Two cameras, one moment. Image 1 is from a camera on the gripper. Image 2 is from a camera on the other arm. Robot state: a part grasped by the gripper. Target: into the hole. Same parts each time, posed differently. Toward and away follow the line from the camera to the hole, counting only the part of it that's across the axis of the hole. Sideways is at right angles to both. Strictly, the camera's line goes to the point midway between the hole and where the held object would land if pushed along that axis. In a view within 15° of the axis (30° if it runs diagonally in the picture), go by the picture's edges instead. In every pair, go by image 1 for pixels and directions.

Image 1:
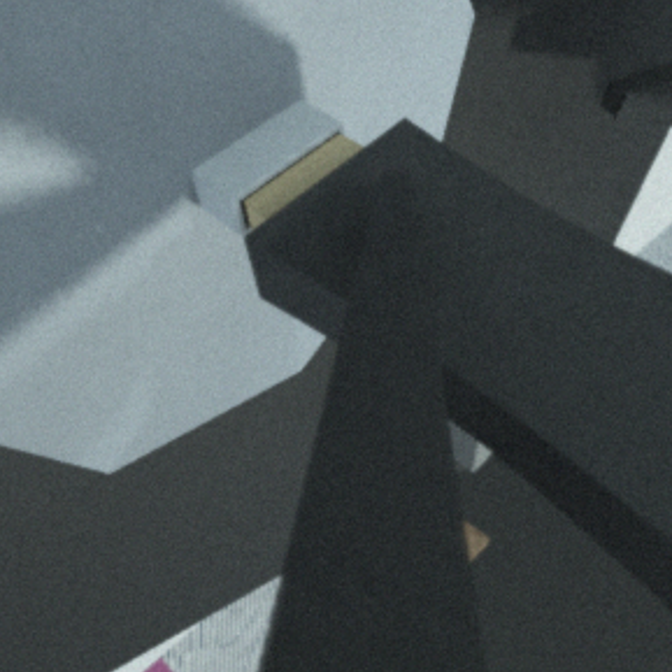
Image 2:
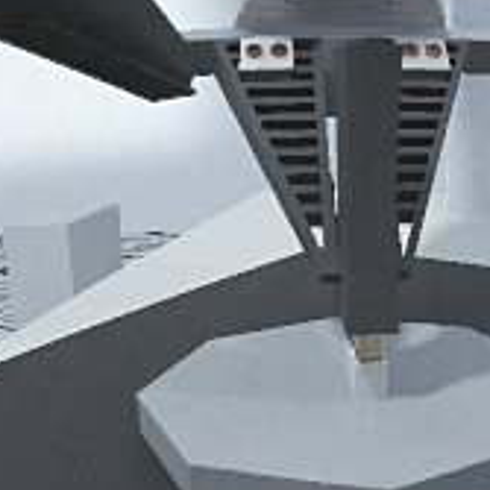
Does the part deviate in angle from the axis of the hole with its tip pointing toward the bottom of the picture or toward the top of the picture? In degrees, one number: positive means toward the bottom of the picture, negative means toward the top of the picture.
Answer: 0

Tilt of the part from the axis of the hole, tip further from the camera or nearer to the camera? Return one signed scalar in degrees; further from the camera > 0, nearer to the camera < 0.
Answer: 0

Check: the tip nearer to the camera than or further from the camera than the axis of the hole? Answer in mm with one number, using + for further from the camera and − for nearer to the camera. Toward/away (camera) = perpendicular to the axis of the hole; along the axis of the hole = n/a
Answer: 0

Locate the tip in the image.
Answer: x=295, y=179

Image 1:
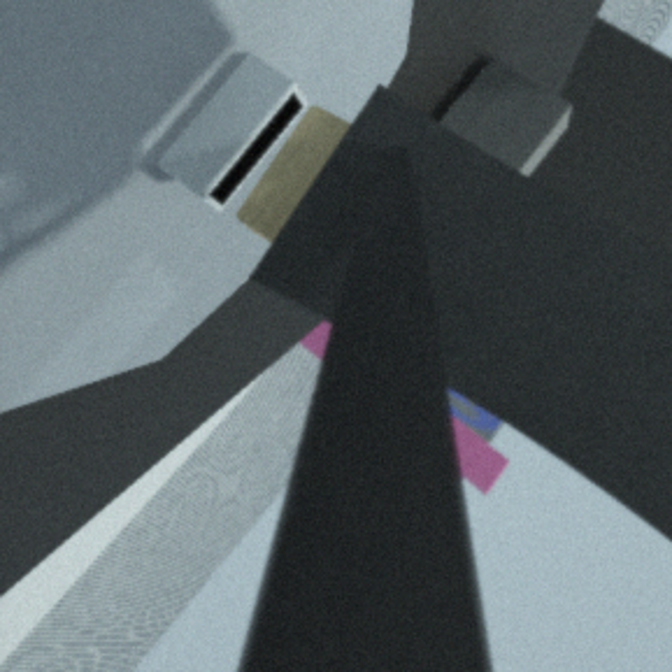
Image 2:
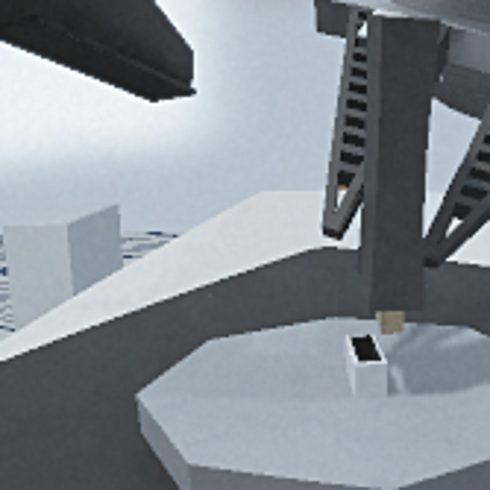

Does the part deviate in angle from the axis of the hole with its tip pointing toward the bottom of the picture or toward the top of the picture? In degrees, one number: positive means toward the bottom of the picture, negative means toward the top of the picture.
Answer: 6

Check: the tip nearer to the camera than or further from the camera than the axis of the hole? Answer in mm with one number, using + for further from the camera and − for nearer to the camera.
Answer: -6

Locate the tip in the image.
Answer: x=279, y=165
